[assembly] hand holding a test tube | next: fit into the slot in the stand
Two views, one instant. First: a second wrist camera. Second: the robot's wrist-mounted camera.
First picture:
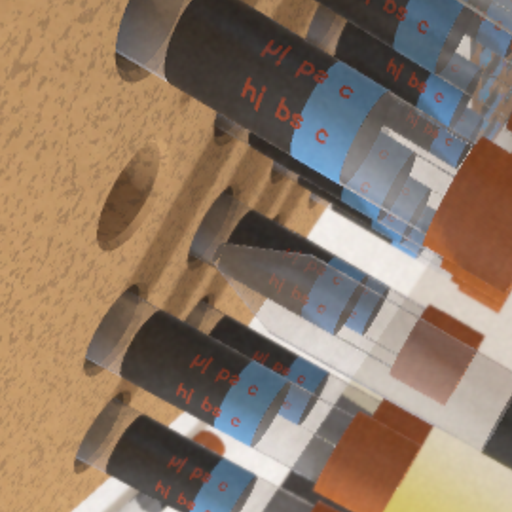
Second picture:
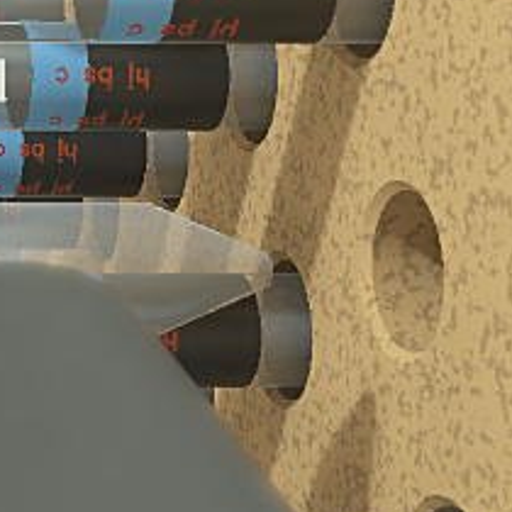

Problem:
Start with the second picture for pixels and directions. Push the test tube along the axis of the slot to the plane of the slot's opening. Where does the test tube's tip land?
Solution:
(407, 269)
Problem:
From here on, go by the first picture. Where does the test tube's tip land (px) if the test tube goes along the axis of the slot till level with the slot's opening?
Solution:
(127, 201)
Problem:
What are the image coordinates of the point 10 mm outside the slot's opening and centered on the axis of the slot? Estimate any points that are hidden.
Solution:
(197, 232)
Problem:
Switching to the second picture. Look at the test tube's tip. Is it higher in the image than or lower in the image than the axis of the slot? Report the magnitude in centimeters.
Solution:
0.0 cm
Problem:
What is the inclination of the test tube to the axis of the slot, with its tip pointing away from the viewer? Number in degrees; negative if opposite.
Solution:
0.2
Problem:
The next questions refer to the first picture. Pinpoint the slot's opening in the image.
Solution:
(134, 196)
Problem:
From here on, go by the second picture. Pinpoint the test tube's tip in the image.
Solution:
(266, 269)
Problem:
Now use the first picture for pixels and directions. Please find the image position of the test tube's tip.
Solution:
(218, 252)
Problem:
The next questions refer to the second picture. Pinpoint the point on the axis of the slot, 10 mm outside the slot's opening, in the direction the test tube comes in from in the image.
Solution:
(301, 271)
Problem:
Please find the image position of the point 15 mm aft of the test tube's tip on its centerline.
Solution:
(117, 270)
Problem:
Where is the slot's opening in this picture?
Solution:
(399, 270)
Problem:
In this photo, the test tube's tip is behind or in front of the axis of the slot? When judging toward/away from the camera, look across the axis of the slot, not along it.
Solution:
In front
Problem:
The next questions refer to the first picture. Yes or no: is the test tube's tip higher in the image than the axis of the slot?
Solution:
No
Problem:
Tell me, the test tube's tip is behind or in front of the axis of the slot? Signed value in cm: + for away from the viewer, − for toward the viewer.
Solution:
-0.1
